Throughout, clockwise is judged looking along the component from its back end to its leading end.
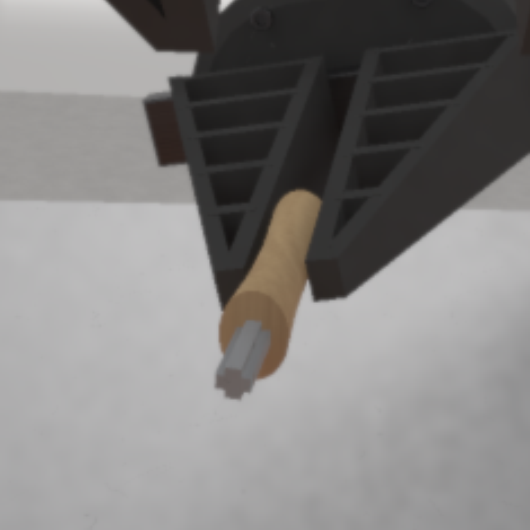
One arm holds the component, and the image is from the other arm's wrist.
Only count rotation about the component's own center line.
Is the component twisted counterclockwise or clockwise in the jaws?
Counterclockwise
